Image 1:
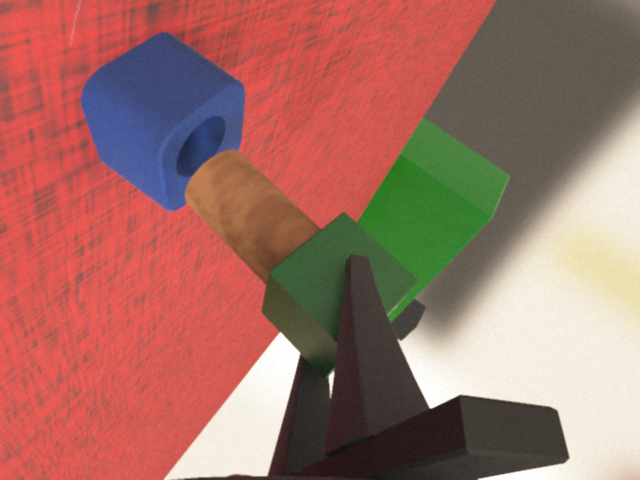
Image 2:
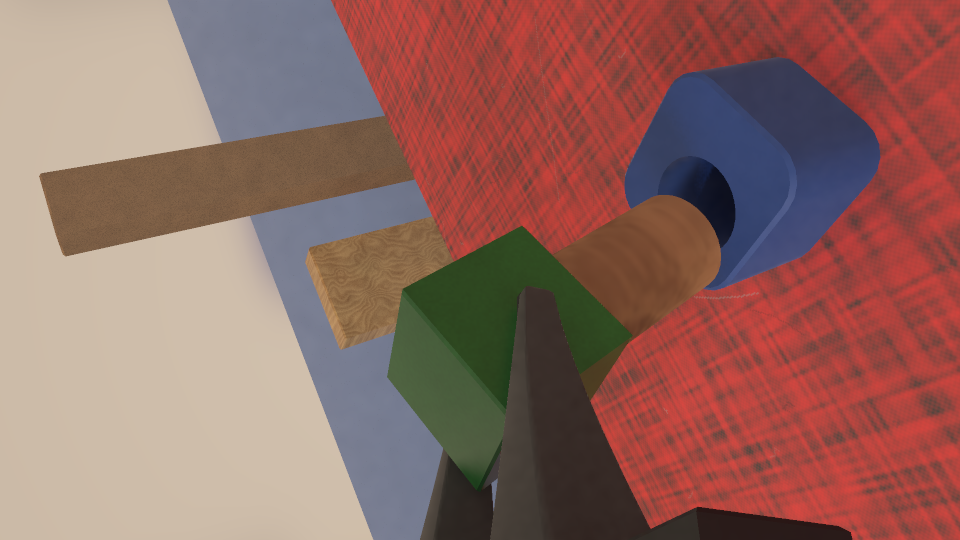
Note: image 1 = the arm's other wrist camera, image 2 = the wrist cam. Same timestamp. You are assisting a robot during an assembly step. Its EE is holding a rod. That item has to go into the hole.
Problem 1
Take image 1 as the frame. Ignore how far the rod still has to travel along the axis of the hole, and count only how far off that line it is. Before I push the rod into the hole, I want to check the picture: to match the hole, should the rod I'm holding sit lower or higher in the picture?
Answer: higher

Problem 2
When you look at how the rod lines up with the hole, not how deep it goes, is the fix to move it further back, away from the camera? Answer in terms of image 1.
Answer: Yes

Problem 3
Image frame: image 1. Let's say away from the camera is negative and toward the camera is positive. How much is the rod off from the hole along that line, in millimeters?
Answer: +4 mm

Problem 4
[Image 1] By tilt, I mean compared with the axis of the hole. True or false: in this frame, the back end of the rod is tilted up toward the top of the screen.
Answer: False

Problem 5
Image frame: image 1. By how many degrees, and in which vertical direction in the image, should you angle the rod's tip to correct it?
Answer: 7.9° down

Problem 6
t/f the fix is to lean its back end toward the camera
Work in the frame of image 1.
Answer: false
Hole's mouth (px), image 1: x=202, y=147
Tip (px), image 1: x=215, y=179
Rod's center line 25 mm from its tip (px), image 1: x=271, y=234
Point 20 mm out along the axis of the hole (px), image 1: x=252, y=183
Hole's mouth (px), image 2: x=694, y=205
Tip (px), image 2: x=675, y=243
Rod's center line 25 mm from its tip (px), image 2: x=597, y=293
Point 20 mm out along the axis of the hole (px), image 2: x=628, y=226
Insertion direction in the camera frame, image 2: [0.84, -0.25, 0.48]
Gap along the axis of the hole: 11 mm
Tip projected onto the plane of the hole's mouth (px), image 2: x=711, y=230
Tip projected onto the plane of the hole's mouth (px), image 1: x=186, y=157

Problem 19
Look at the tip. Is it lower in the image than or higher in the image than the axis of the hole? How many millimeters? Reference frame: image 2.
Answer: Lower, 7 mm

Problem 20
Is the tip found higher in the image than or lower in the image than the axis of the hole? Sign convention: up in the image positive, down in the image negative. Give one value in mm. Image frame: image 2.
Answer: -7
